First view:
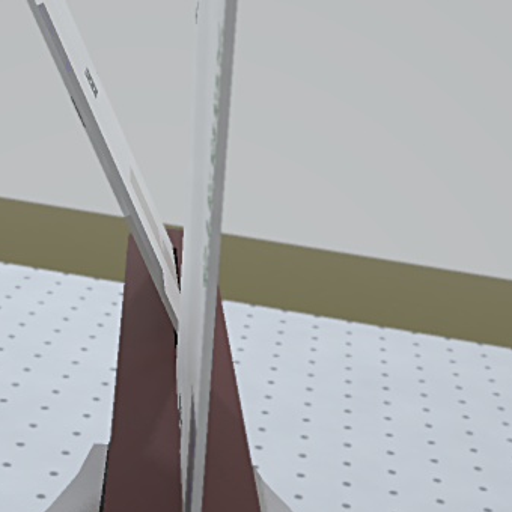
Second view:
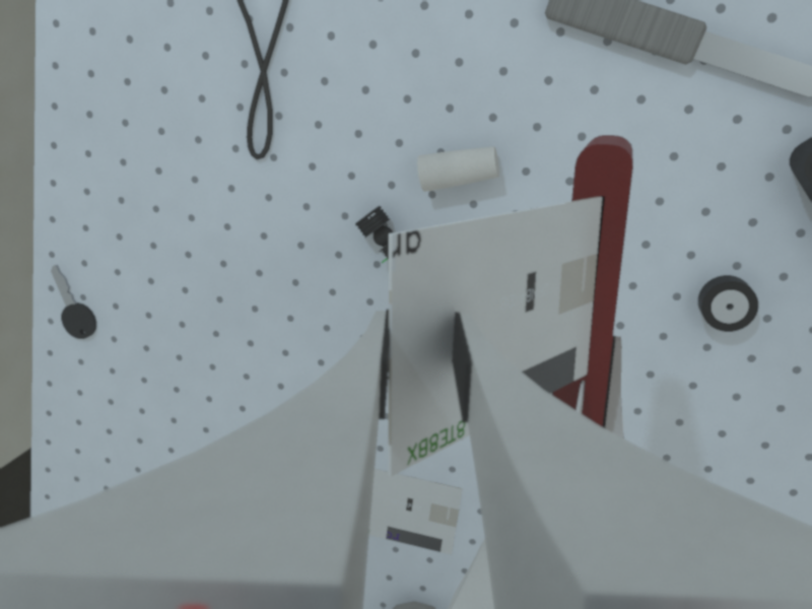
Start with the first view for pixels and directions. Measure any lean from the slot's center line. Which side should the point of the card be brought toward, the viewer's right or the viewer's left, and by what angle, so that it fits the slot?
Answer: The viewer's left, 26.1°
